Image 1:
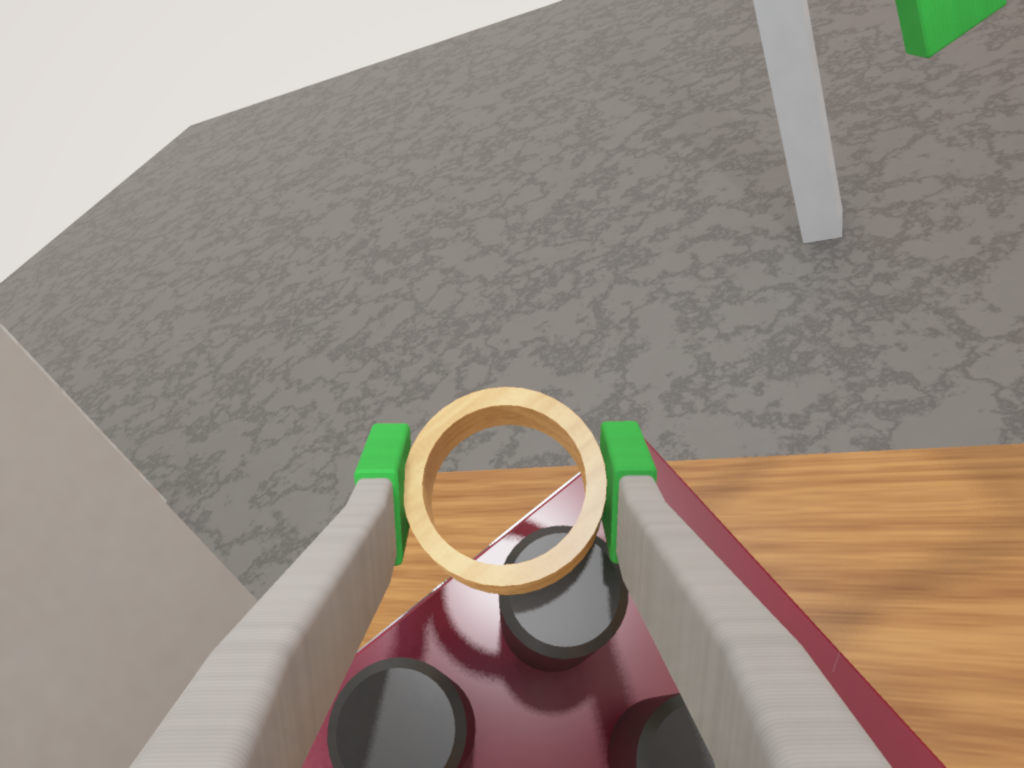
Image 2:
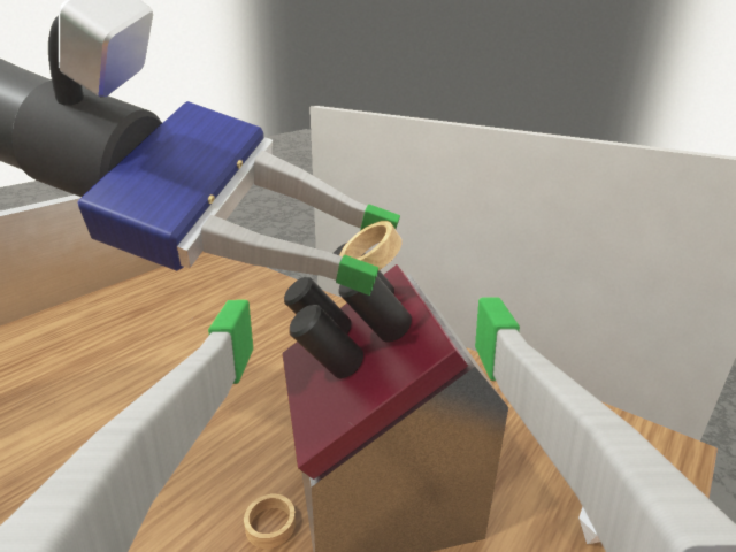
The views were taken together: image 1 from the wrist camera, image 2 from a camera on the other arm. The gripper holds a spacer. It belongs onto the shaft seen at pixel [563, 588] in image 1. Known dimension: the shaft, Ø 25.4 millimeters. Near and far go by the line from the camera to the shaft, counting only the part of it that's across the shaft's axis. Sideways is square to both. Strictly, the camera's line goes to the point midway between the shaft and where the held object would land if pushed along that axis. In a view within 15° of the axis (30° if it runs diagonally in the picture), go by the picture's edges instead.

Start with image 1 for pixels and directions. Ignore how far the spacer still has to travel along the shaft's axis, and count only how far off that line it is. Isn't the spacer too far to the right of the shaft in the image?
No

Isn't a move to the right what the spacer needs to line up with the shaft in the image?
Yes

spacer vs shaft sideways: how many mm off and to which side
11 mm, left

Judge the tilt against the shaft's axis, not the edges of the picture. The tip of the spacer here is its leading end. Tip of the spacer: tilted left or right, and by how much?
Right by 4°

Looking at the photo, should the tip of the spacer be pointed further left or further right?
It should be pointed further left.

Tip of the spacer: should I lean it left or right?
Left.

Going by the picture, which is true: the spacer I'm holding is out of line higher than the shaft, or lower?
higher

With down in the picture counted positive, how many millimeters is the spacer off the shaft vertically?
-17 mm
